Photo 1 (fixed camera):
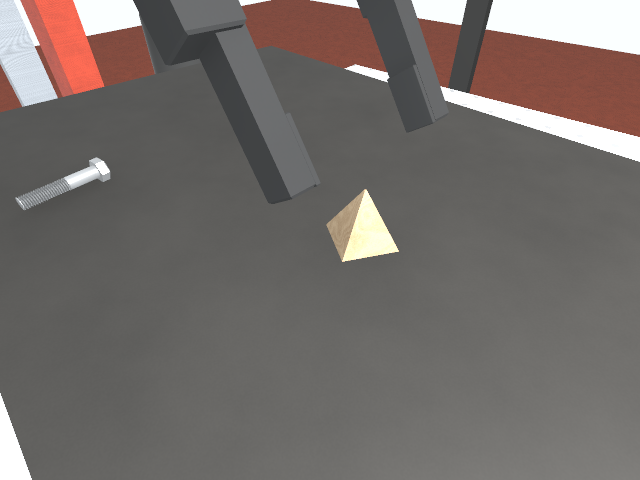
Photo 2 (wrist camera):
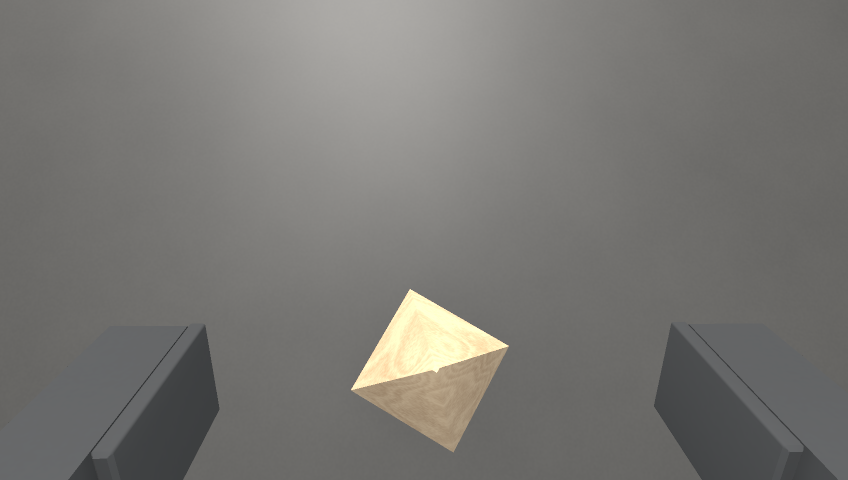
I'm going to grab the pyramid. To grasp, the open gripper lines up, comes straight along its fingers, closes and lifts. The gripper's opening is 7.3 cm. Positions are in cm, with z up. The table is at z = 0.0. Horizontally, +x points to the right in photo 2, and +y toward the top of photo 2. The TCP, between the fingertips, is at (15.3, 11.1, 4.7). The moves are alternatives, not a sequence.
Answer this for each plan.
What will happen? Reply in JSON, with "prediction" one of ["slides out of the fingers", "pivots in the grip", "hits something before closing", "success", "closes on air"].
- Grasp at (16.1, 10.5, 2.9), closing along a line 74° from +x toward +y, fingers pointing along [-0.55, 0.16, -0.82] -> {"prediction": "closes on air"}
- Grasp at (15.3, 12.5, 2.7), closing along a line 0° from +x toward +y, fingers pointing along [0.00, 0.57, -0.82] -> {"prediction": "closes on air"}
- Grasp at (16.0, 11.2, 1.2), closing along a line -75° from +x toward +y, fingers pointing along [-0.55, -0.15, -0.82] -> {"prediction": "slides out of the fingers"}
